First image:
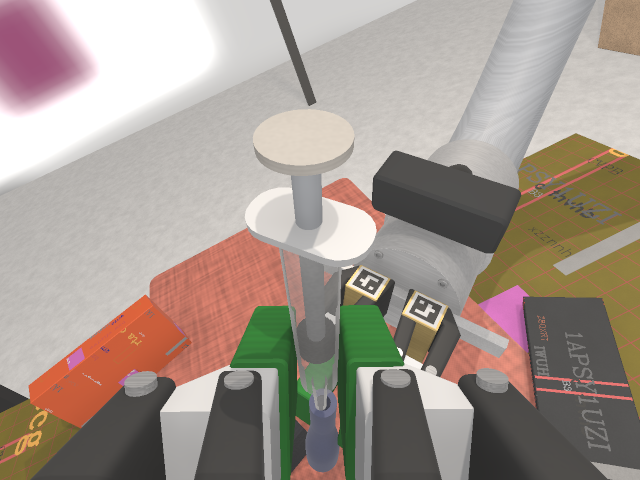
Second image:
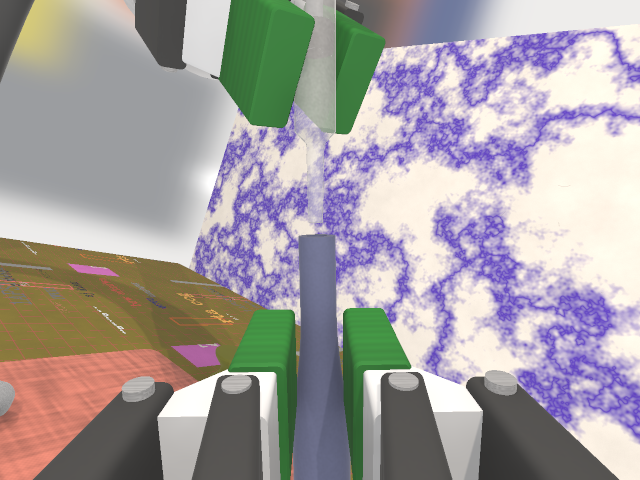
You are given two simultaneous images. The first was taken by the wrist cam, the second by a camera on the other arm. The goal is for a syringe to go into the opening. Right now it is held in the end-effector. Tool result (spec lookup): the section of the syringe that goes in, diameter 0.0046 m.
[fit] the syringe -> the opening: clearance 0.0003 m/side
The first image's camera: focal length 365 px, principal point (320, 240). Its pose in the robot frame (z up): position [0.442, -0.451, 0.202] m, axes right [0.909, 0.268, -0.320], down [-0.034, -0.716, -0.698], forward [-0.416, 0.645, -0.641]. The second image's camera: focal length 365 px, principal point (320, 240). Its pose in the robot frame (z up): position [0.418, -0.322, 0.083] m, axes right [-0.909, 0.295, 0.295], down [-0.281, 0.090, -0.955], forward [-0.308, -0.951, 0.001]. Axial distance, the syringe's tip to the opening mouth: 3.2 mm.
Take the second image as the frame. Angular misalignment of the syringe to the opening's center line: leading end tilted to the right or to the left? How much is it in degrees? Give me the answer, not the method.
left, 1 degree
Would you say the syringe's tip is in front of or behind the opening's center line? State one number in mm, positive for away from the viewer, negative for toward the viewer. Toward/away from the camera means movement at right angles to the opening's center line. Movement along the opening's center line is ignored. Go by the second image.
1.8
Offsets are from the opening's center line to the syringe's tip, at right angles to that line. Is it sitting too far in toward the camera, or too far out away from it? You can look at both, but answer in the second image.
Too far out away from it
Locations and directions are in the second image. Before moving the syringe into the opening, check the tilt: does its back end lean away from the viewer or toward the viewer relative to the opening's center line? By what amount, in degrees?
away, 1 degree
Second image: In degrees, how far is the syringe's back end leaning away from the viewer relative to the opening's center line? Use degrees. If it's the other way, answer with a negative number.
1
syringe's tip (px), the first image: (320, 404)
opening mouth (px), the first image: (323, 402)
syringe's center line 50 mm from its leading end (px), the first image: (316, 330)
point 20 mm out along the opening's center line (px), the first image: (323, 379)
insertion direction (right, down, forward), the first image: [0.00, 0.67, 0.74]
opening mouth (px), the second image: (316, 235)
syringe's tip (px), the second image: (315, 222)
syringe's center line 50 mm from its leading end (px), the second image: (314, 20)
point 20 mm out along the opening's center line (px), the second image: (315, 156)
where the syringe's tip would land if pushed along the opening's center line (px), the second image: (315, 235)
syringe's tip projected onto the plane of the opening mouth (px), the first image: (320, 407)
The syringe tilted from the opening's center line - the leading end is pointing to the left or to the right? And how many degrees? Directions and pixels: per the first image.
right, 1 degree
